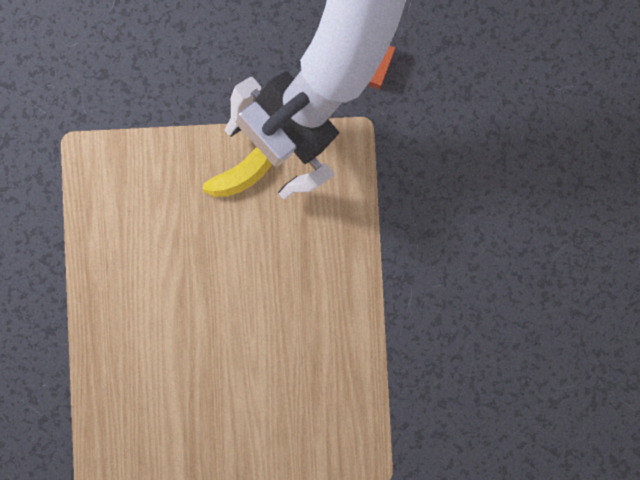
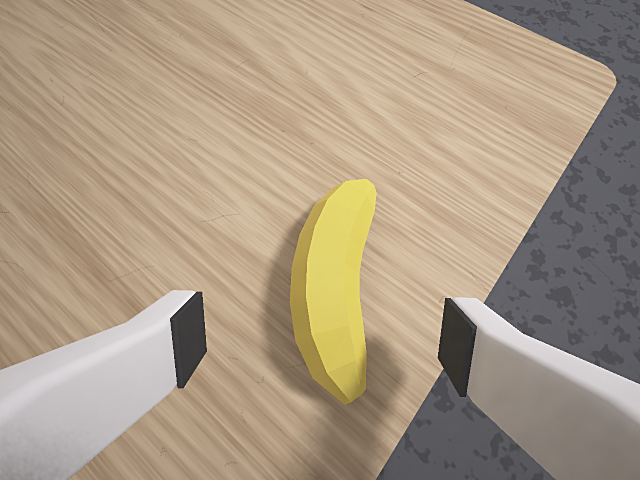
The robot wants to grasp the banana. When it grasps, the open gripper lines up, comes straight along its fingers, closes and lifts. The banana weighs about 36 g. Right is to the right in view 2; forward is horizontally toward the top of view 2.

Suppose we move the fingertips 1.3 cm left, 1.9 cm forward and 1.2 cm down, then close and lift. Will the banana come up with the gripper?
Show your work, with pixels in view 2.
Open fingertips: [190, 275] and [390, 280]
Their height above the table: 1.7 cm
Way in: clear.
The fingers overlap it by 1.6 cm from their tips.
Width at the pads: 2.7 cm
Once gripped, the pads press on it about 10° from head-on.
Weight: about 36 g
Center of mass: [334, 271]
The pads can hold that.
Answer: Yes

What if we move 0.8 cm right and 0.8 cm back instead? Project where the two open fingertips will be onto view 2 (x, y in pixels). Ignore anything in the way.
[225, 347] and [468, 354]

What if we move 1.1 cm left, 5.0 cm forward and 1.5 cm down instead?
[206, 210] and [386, 214]
